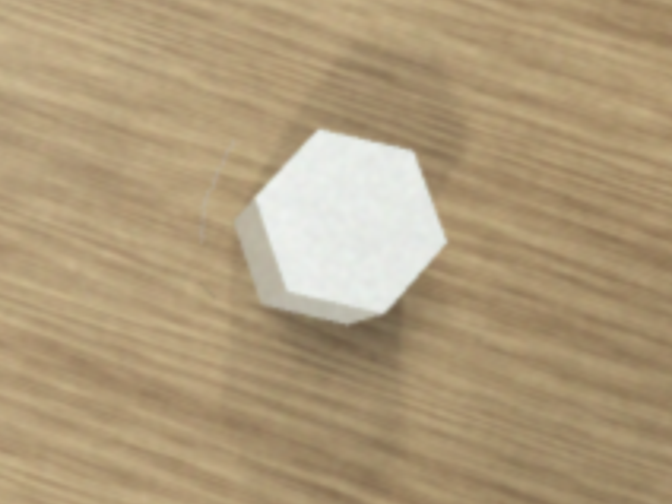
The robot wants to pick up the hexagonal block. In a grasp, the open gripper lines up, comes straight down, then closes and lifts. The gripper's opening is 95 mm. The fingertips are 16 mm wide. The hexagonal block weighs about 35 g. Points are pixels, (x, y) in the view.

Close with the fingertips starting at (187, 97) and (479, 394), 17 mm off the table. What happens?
It's held firmly, and lifts cleanly.
